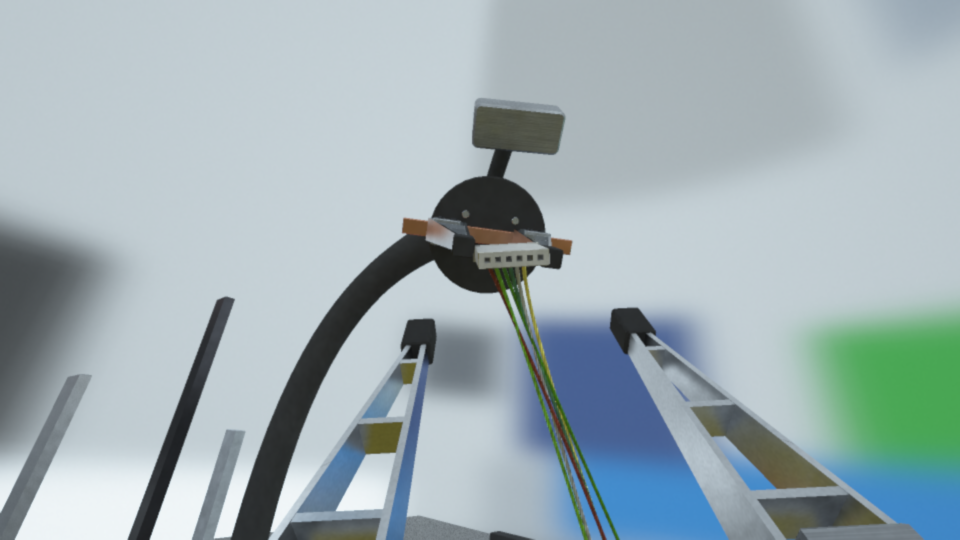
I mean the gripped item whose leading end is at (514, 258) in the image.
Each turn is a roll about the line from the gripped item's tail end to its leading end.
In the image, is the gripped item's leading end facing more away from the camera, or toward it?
Toward
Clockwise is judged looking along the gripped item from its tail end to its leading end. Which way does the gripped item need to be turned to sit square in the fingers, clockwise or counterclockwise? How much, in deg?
Counterclockwise, 11°
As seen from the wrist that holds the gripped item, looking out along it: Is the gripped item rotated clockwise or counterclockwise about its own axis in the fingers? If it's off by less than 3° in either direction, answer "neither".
Clockwise
